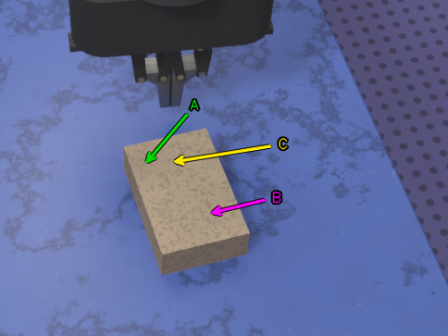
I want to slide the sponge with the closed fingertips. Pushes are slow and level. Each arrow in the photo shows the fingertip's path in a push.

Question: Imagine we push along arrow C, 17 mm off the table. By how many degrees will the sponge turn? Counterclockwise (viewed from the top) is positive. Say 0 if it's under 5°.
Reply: 33
